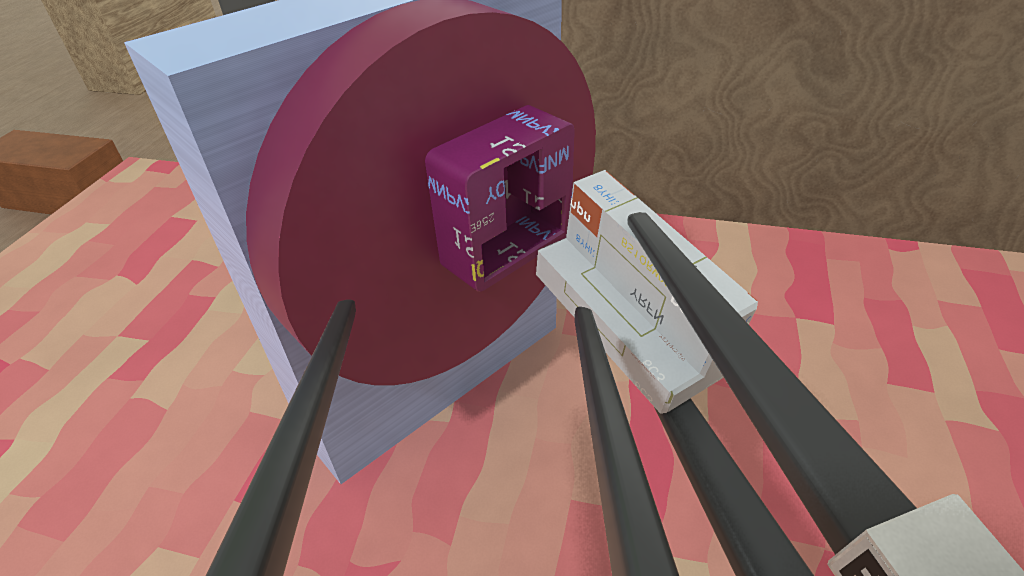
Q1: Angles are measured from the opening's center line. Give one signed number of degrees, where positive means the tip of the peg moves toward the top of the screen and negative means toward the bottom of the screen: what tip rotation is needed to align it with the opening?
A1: -12
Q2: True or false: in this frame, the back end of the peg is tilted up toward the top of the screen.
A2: False
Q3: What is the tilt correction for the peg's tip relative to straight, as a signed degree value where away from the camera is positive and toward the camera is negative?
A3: -2°
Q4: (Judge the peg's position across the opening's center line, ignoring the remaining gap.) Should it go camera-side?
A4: Yes.
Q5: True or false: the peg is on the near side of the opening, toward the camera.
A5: False
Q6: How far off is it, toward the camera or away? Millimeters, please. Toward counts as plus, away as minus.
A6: -8.2 mm
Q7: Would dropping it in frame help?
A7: Yes
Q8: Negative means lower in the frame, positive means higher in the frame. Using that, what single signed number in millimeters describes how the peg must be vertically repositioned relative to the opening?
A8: -7.6 mm
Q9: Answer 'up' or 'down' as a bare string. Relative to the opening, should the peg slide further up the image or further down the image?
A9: down
